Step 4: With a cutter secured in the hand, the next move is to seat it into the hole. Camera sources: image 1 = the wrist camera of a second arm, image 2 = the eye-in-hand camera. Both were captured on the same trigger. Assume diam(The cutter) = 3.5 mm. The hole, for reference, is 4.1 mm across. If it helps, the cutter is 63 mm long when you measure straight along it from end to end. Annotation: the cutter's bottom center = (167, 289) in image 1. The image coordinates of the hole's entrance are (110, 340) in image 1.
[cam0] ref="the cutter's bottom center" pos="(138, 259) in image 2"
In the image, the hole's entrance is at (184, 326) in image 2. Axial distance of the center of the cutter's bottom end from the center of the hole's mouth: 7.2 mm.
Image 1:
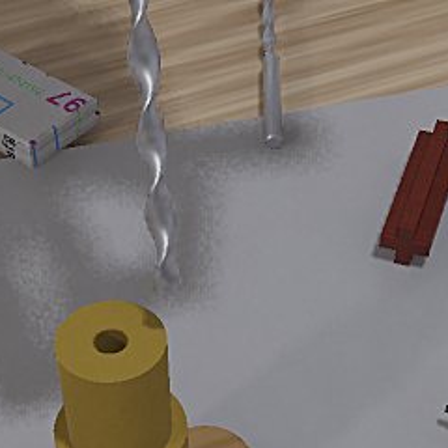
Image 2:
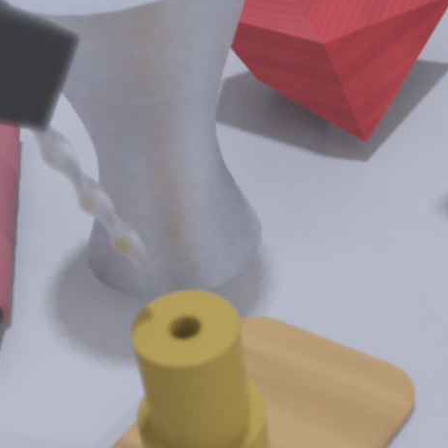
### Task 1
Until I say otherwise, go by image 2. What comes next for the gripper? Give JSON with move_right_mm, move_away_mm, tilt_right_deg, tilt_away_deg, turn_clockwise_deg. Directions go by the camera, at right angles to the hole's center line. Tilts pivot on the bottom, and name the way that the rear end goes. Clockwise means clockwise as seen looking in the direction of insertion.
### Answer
{"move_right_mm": 4.0, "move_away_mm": -6.1, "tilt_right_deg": 17, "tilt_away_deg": 11, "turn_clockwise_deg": 0}
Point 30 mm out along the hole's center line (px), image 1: (87, 136)
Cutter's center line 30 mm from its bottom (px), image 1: (140, 24)
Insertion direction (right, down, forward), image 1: [0.01, 0.63, 0.78]
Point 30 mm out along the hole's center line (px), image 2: (147, 124)
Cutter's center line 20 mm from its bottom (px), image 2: (64, 163)
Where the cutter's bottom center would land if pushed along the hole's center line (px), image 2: (147, 301)
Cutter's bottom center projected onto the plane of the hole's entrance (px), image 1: (169, 331)
